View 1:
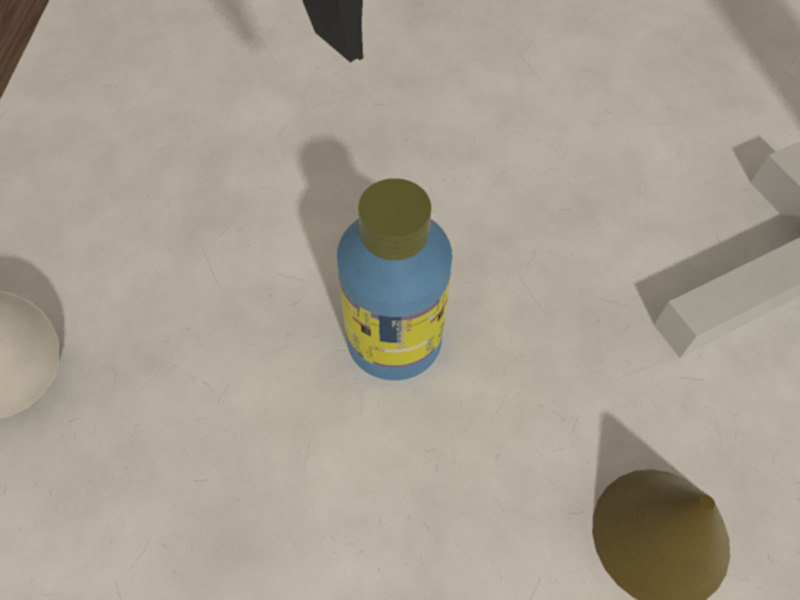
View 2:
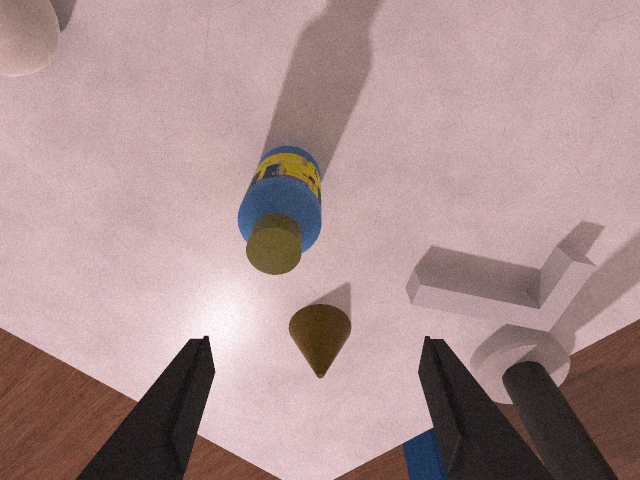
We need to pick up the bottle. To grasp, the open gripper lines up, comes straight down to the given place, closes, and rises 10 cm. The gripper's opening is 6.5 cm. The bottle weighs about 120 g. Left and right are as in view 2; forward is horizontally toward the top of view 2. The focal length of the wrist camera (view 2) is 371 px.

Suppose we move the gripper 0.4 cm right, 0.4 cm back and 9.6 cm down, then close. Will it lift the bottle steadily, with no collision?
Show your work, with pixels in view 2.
Open fingertips: [264, 224] and [384, 224]
Their height above the table: 8.9 cm
Way in: a finger hits the bottle at [256, 231].
Answer: No.
